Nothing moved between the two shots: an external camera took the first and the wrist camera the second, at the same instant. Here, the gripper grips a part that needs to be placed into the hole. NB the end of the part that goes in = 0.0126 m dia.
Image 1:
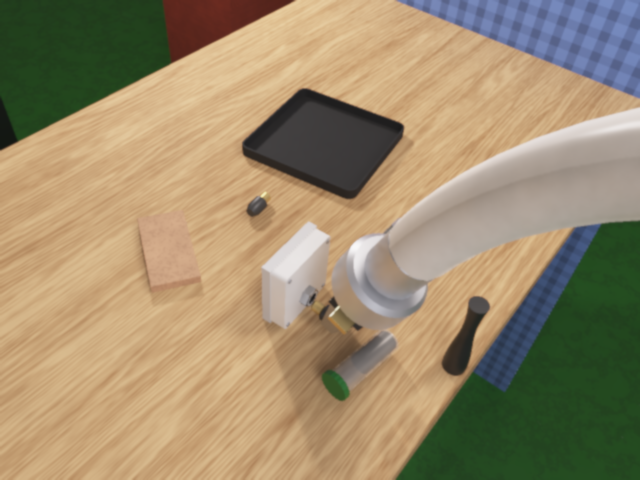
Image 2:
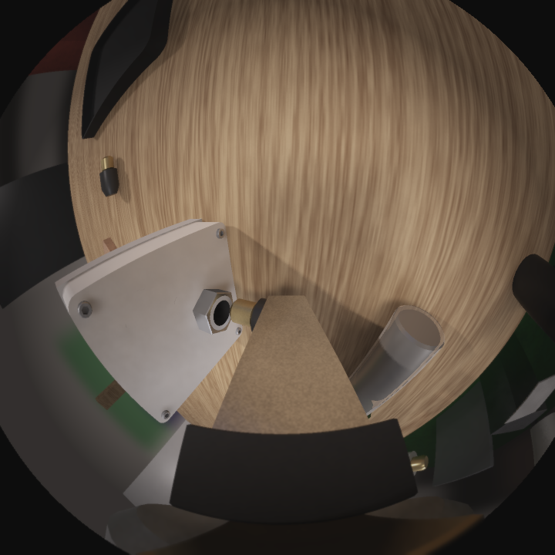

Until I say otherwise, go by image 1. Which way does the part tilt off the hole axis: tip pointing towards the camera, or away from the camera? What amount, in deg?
2.2° towards
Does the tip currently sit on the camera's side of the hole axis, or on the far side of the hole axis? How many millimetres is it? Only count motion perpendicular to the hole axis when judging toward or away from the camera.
4 mm to the far side
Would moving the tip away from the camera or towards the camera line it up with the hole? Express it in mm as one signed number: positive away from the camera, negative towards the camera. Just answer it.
-4
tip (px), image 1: (313, 304)
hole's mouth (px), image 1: (312, 298)
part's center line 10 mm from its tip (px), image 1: (321, 309)
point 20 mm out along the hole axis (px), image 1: (328, 307)
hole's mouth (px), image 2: (222, 313)
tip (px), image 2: (234, 309)
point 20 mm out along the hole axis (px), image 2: (257, 324)
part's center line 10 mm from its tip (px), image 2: (251, 314)
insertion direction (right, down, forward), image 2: [-0.92, -0.15, 0.37]
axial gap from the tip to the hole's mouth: 3 mm
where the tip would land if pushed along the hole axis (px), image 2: (229, 308)
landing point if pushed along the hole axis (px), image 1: (311, 303)
